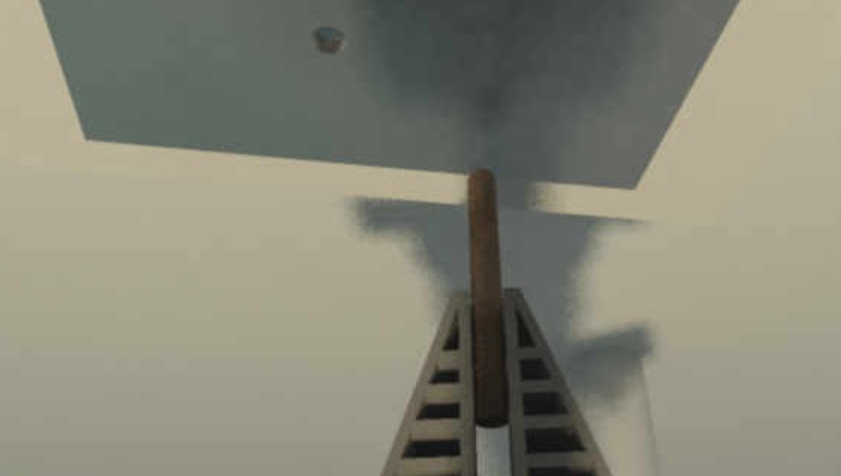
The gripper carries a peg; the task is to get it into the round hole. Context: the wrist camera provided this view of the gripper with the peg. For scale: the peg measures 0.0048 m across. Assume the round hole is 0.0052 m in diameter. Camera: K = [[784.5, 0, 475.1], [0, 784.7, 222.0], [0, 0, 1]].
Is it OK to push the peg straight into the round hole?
No. Shift the peg 24.8 mm left and 21.9 mm closer to the camera. Then guide it straight in.
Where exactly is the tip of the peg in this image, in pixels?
[481, 171]
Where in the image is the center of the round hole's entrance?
[328, 40]
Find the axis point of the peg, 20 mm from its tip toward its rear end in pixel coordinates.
[485, 271]
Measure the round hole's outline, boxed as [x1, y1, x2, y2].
[311, 26, 346, 53]
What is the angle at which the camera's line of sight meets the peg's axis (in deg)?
50.7
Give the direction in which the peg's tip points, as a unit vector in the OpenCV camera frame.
[-0.03, -0.81, 0.58]
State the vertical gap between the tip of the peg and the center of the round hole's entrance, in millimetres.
6.3
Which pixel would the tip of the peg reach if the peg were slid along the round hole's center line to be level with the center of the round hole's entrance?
[480, 143]
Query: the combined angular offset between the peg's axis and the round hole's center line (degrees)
0.0
